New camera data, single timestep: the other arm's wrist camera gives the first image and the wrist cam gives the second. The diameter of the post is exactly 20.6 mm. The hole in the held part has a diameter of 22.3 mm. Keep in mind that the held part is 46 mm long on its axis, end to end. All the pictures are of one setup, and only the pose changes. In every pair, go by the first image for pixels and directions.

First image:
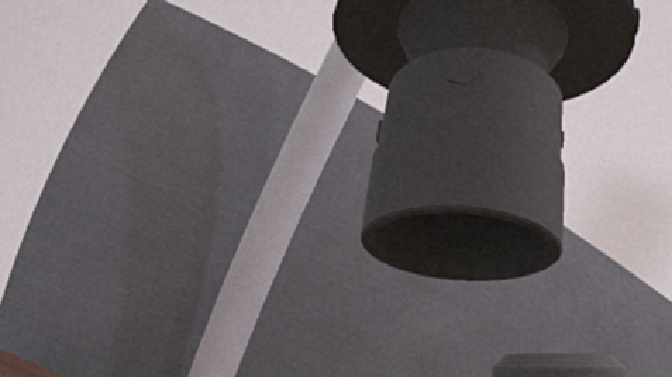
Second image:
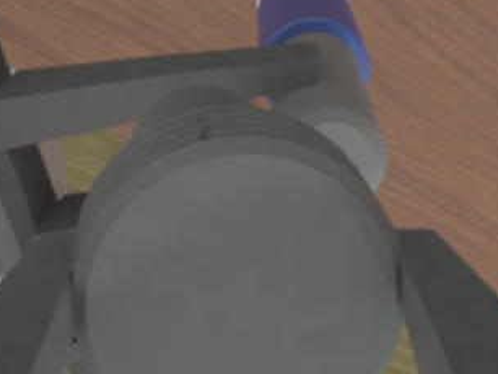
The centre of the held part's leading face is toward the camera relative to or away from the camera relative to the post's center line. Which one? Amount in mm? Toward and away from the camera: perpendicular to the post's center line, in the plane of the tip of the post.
Toward, 19 mm
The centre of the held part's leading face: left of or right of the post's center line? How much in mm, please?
Left, 13 mm
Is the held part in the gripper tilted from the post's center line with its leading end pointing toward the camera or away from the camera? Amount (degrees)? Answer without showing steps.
Toward, 9°
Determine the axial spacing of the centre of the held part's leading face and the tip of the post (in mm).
12 mm

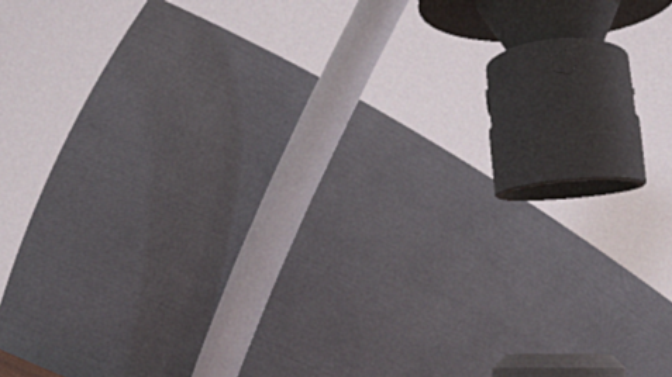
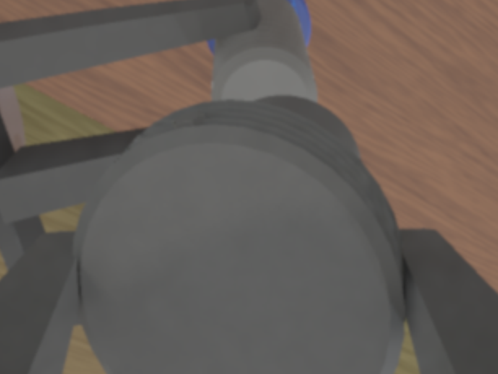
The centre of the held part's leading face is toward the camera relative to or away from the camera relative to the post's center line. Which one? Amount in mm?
Away, 2 mm
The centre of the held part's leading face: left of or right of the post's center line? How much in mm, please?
Right, 2 mm
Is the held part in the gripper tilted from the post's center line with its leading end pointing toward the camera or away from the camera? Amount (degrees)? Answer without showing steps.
Away, 11°
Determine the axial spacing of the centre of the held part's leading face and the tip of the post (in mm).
27 mm

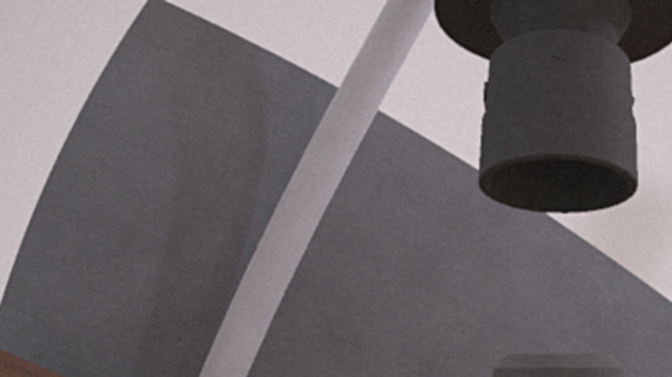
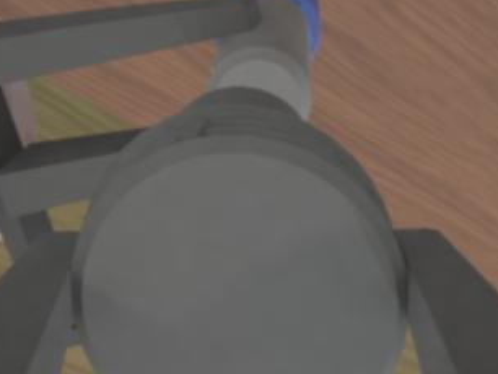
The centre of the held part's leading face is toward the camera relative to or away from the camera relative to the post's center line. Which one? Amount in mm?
Toward, 2 mm
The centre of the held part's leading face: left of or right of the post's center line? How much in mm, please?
0 mm
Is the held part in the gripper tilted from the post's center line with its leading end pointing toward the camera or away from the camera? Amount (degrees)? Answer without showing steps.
Toward, 4°
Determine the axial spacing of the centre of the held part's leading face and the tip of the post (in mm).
26 mm

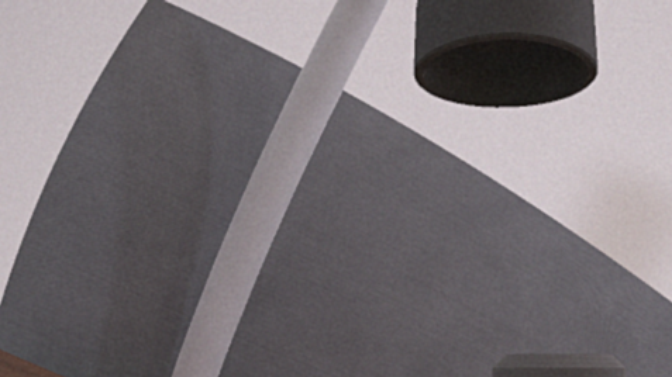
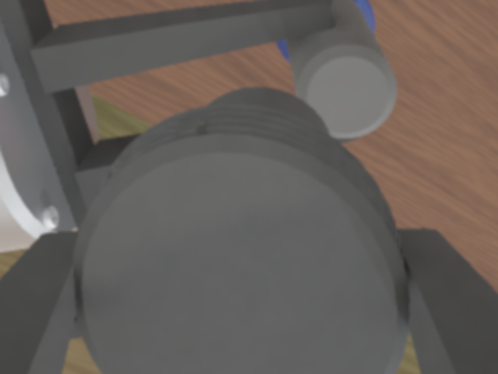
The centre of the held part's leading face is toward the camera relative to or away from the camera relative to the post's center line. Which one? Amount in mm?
Toward, 18 mm
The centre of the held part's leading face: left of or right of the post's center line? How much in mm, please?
Left, 8 mm
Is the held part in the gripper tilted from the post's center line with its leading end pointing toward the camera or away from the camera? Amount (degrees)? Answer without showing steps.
Away, 4°
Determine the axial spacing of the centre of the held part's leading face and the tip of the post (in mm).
38 mm
